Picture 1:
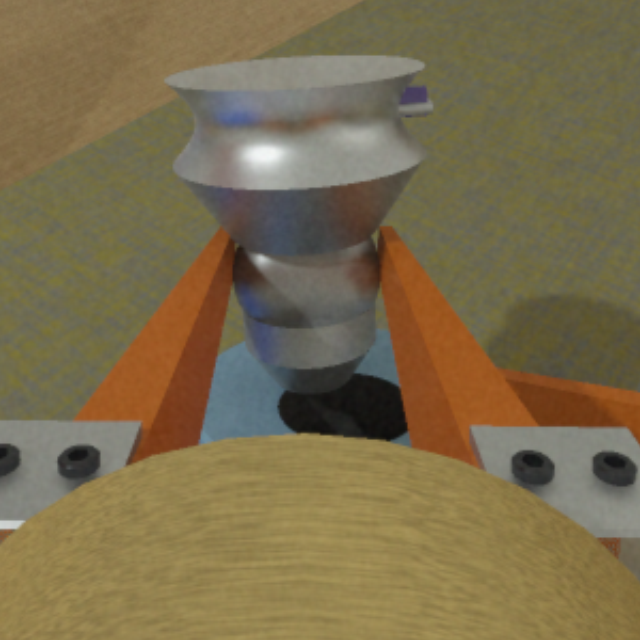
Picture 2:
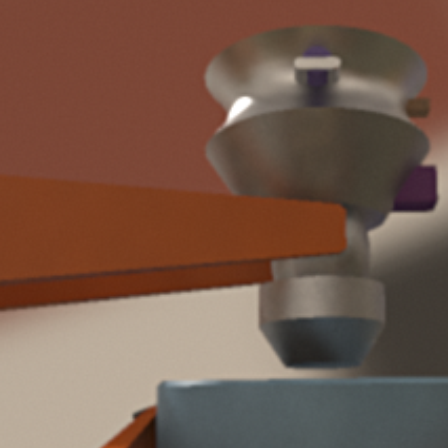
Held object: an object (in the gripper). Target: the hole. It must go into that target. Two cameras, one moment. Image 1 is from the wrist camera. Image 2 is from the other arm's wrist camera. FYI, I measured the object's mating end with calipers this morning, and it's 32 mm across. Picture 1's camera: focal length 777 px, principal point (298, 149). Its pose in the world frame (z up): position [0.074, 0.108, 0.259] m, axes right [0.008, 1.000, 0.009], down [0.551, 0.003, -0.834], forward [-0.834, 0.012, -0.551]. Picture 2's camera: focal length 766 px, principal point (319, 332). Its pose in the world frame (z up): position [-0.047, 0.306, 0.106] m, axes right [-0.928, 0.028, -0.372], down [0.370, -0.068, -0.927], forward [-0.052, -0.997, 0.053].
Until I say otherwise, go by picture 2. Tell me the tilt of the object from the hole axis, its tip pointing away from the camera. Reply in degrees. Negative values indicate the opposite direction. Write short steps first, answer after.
Tip at (322, 365)
50 mm back along its center line: (318, 173)
If it were straight, that would be at (320, 169)
The difference has a component of 3.5 px away from the camera
At about 1.08 px/mm, that's 3.5 / 1.08 = 3.2 mm
Its back end leans asin(3.2 / 50) = 4° that way, so its tip points toward the camera
Answer: -4
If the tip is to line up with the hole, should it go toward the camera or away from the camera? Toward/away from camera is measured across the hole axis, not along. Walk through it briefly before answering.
Picture 2: tip at (322, 365), hole at (284, 380)
Picture 1: tip at (312, 373), hole at (347, 406)
Let g be the gap along the axis, d the offset away from picture 2's camera, and s the offset to the right in picture 2
s ≈ 9.4 mm
In picture 2 it looks 3.4 mm out along the axis: 1.0 g - 0.01 d = 3.4
In picture 1 it looks -8.6 mm across the axis (right is positive): -1.0 d - 0.07 s = -8.6
Solving: g = 3.5 mm, d = 7.9 mm
Answer: toward
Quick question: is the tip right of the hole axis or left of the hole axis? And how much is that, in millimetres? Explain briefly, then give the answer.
Tip at (322, 365), hole at (284, 380)
Gap along the axis ≈ 3.4 mm
Pushed straight in, it lands at (323, 379)
Its miss has a component of 38.3 px right
Scale that way ≈ 4.08 px/mm
Offset = 38.3 / 4.08 = 9.4 mm
Answer: right, 9.4 mm
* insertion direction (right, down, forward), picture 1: [-0.01, 0.98, 0.21]
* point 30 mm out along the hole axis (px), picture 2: (283, 255)
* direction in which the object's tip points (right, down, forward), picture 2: [0.02, 0.99, -0.13]
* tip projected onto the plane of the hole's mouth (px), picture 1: (312, 386)
